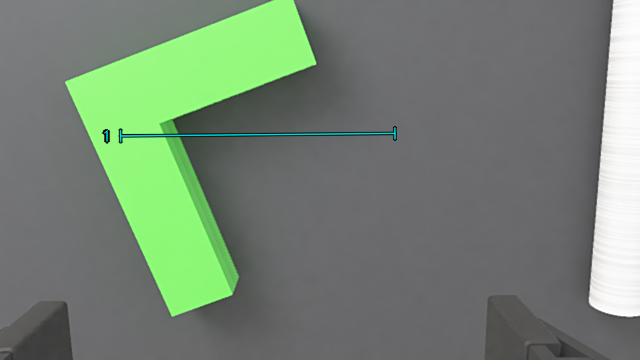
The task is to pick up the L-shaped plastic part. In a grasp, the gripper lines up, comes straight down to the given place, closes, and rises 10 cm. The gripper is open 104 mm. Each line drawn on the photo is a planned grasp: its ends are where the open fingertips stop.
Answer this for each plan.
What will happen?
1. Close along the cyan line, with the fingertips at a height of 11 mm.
A finger hits the L-shaped plastic part on the way in.
